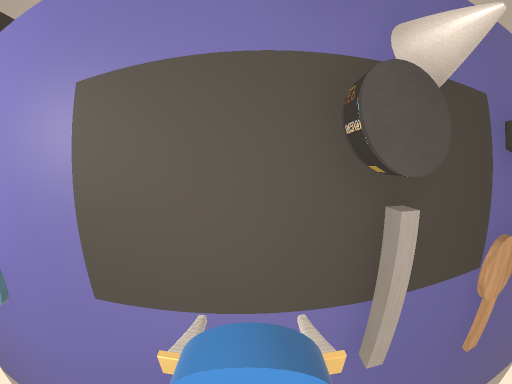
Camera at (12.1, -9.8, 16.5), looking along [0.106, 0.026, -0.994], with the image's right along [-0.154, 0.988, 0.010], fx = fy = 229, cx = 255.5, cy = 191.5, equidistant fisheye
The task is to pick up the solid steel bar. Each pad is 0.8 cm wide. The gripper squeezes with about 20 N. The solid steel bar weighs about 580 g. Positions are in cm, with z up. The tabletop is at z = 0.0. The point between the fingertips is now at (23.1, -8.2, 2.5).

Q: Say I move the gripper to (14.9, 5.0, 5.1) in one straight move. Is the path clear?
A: Yes

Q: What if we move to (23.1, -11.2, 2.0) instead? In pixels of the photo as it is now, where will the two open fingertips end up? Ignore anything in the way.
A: (170, 307) and (257, 311)

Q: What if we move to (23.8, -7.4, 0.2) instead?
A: (219, 311) and (299, 310)
